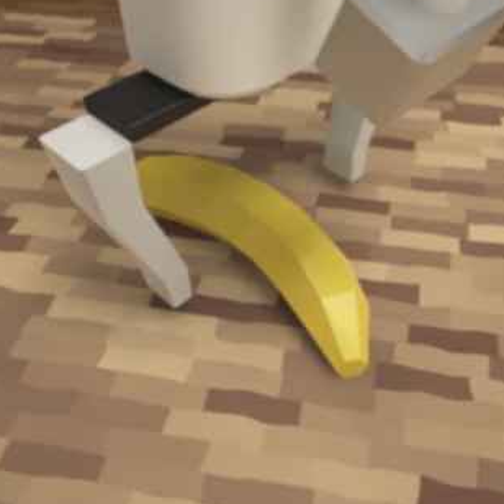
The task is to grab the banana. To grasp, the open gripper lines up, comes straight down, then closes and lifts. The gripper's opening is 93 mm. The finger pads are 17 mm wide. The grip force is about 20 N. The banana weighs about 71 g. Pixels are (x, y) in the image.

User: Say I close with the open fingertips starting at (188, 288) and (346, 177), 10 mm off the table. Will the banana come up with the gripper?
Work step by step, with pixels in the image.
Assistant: Way in: clear.
The fingers overlap it by 17 mm from their tips.
Width at the pads: 31 mm
Once gripped, the pads press on it head-on.
Weight: about 71 g
Center of mass: (245, 228), 7 mm horizontally from the middle of where it's gripped
The pads can hold that.
Answer: Yes
